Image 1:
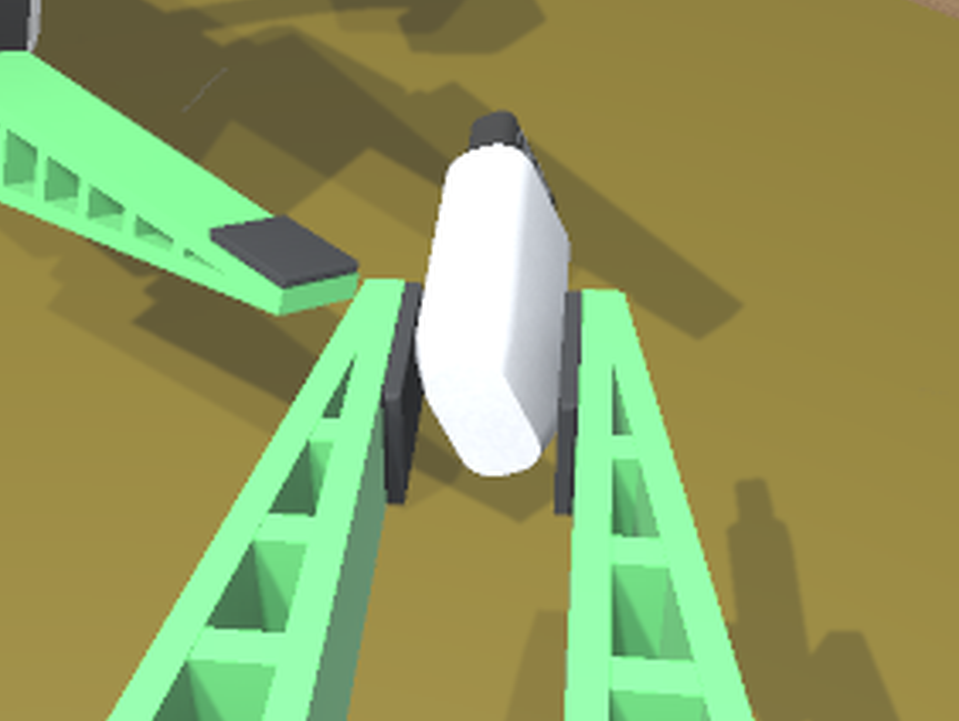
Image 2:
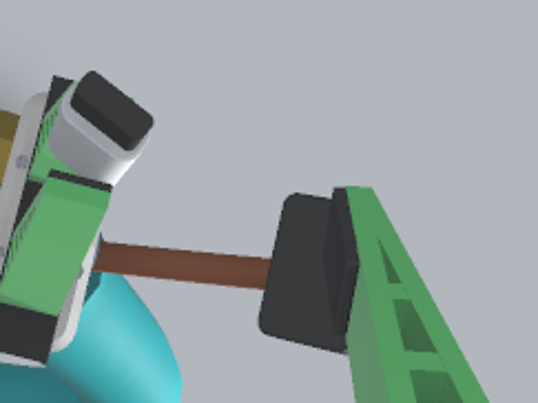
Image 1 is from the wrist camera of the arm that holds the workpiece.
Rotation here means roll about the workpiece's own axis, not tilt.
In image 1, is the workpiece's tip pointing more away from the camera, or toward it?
Away
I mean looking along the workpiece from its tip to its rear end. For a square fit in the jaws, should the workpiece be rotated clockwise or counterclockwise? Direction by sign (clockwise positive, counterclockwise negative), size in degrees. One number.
-24
